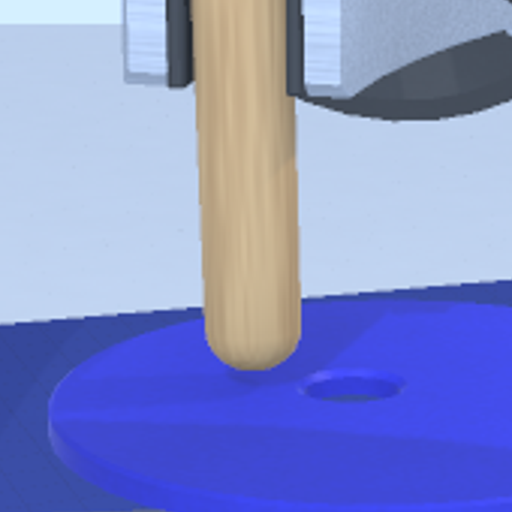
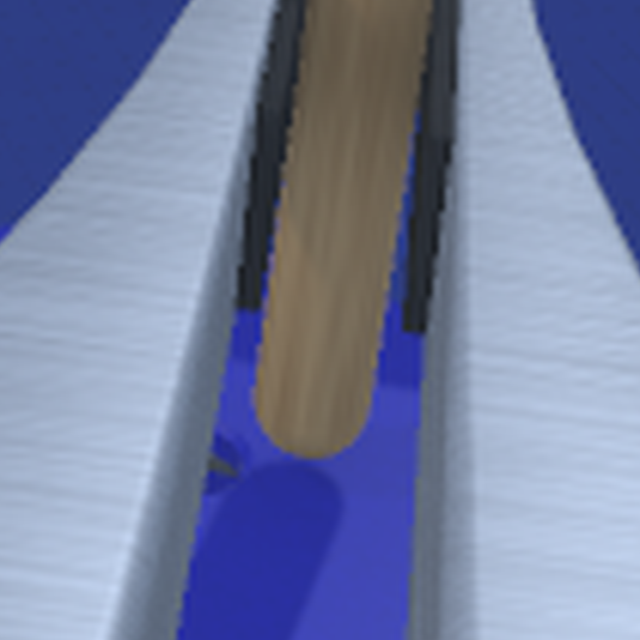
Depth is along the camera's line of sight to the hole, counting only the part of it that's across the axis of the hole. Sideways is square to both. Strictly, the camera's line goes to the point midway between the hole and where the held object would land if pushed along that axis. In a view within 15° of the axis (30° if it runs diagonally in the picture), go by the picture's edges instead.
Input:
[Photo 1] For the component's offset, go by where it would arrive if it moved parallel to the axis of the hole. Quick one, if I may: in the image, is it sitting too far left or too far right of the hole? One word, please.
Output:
left
